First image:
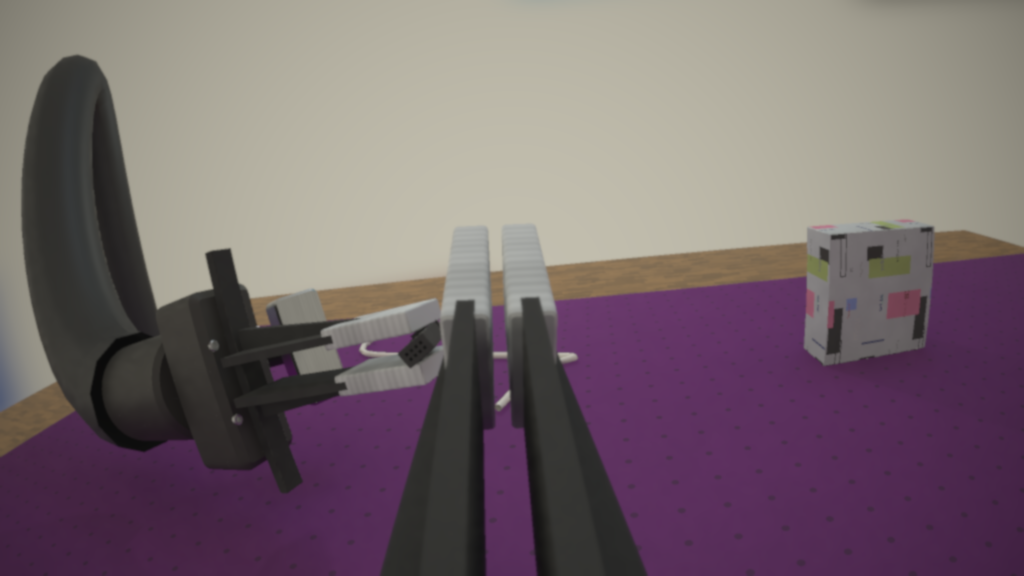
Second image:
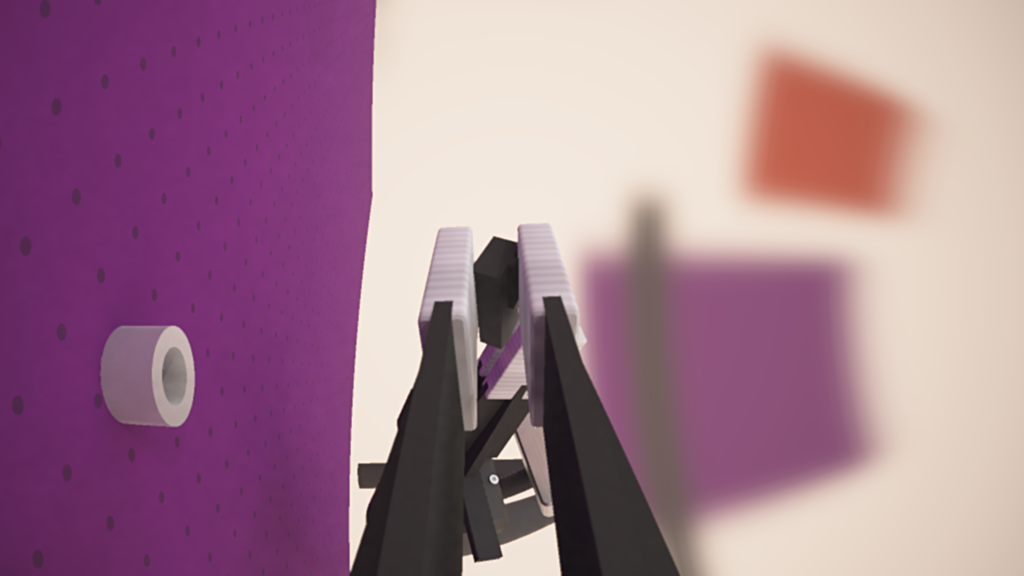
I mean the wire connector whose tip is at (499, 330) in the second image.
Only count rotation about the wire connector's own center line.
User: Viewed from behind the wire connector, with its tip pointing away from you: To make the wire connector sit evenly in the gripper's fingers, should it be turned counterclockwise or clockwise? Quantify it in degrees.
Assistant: counterclockwise, 26.1°
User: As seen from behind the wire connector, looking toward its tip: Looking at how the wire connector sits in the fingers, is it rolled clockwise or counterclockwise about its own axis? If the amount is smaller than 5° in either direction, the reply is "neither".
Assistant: clockwise
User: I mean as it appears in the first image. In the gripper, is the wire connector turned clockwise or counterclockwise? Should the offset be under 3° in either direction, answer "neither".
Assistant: counterclockwise
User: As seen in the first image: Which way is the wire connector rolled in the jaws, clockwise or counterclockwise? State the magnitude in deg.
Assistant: counterclockwise, 26.1°
